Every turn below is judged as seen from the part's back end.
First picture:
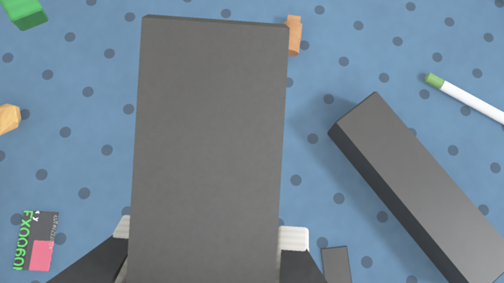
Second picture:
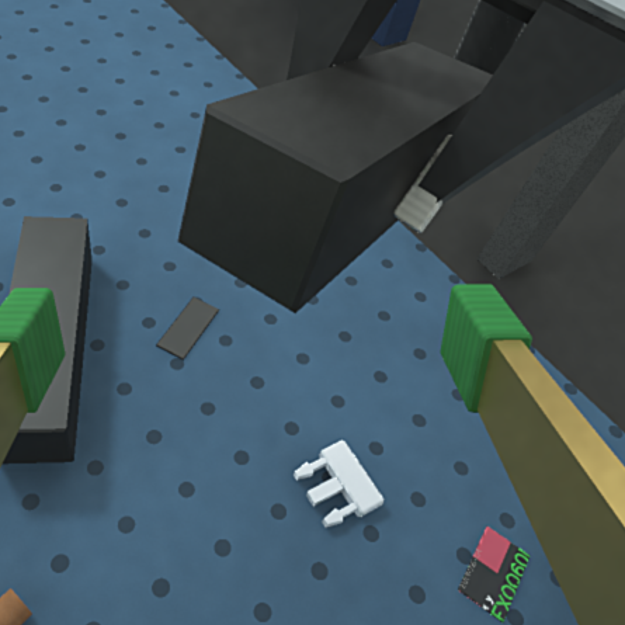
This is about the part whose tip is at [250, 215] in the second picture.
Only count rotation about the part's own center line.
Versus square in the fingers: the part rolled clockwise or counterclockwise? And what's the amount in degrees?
6° clockwise
